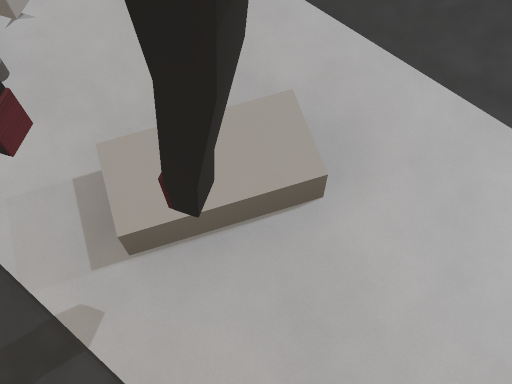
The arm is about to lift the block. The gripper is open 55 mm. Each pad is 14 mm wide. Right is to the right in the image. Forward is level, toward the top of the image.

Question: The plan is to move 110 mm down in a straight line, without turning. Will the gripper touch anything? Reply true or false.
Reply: true
